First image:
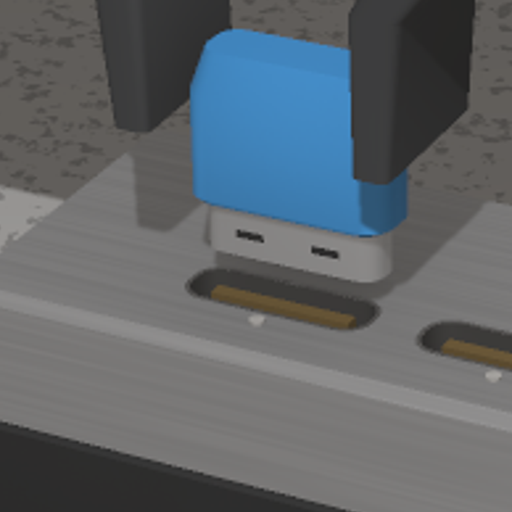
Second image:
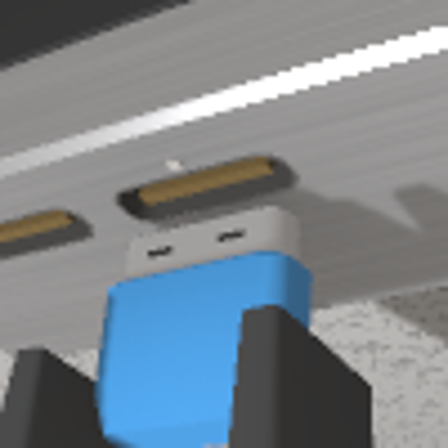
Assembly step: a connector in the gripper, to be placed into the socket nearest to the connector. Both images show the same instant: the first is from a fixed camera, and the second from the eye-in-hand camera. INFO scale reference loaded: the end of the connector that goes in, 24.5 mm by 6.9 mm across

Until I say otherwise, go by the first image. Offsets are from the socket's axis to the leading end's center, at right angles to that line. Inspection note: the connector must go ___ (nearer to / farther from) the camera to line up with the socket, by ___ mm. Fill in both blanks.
Nearer to, 3.1 mm
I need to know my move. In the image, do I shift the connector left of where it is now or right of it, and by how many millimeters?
Left of it, 2.5 mm
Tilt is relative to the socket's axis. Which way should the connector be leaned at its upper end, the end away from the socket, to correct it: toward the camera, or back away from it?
Toward the camera
